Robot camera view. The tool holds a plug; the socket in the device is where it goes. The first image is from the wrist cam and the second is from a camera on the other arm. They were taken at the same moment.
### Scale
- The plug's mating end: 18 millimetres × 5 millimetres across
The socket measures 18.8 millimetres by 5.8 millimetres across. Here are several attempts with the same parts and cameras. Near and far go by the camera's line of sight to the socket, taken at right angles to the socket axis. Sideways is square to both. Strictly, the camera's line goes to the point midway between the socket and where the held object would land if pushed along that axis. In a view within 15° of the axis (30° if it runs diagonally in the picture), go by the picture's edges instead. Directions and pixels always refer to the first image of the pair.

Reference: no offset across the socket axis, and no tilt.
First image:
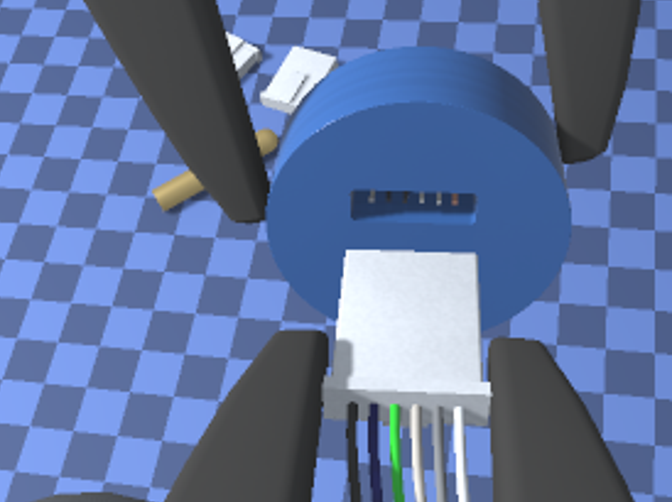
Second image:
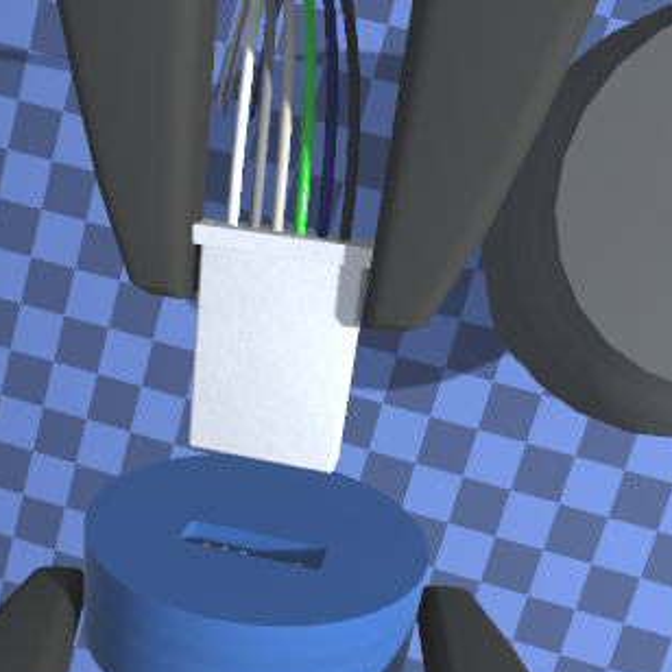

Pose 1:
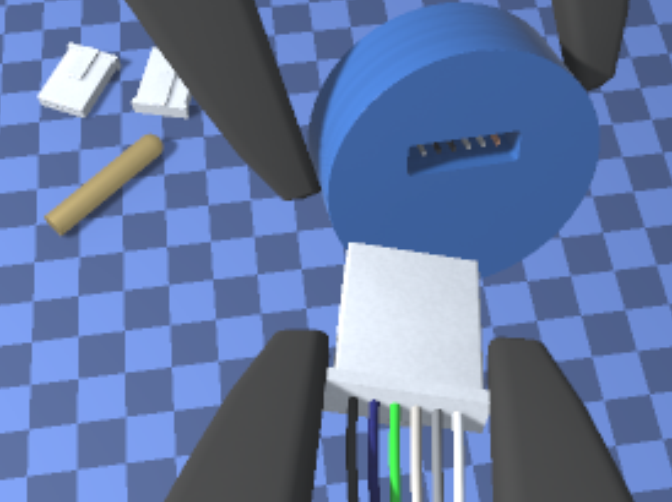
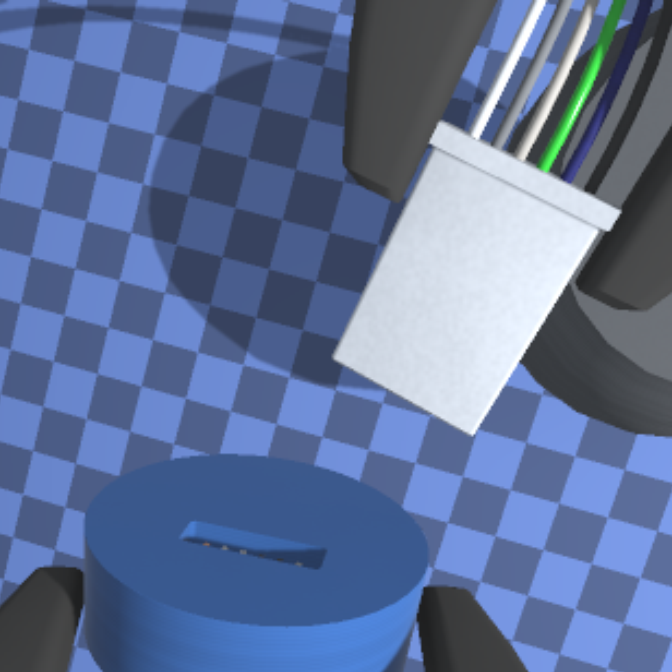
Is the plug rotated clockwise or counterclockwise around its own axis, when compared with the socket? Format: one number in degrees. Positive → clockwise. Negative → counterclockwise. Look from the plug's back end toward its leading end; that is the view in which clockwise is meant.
8.6

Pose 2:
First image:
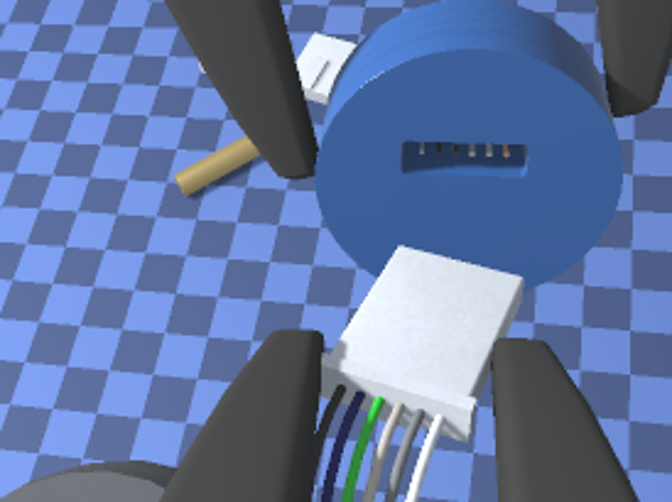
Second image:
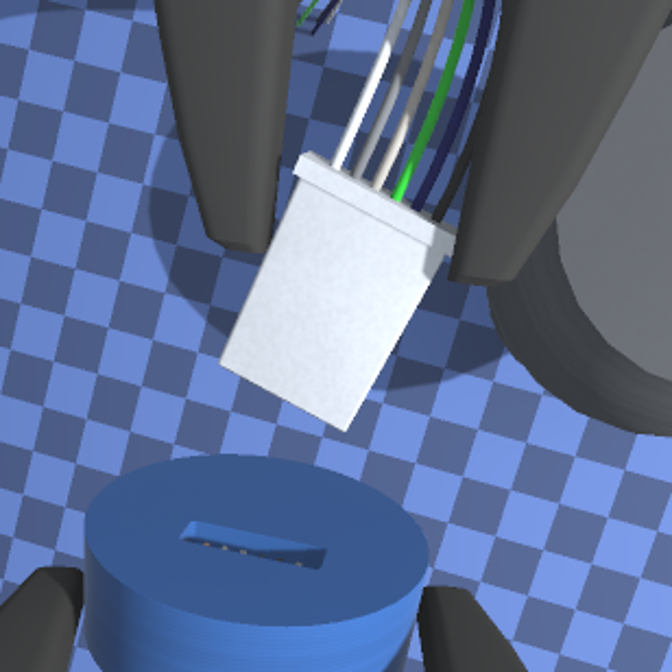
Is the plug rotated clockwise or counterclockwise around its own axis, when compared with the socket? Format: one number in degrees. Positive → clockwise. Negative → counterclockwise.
0.5
